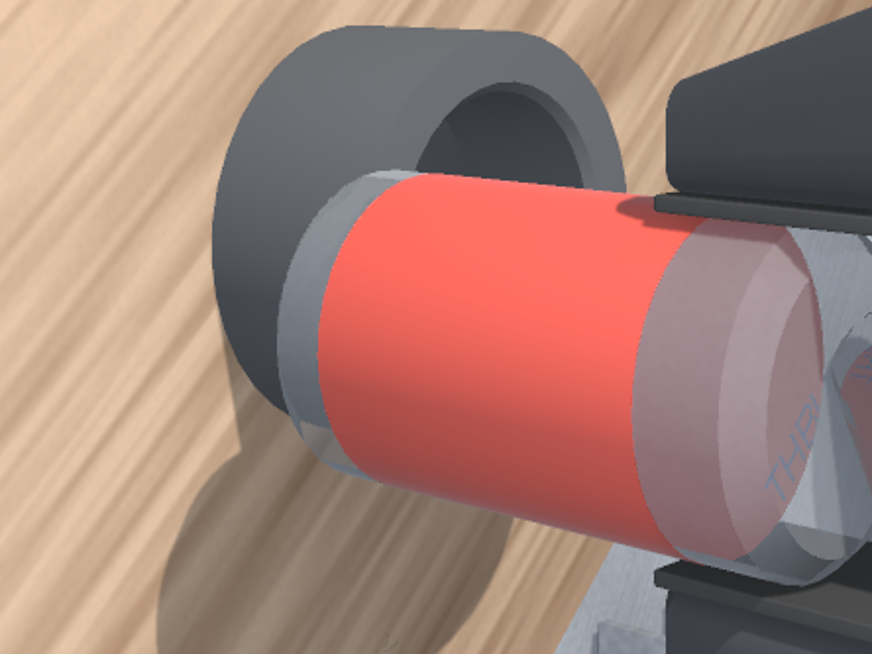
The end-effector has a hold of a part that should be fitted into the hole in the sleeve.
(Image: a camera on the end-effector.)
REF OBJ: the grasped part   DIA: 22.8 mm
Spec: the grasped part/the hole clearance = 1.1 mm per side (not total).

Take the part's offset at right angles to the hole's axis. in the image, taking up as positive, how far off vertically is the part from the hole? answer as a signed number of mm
-7.4 mm
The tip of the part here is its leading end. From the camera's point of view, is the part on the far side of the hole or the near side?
The near side
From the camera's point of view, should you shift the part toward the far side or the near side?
The far side
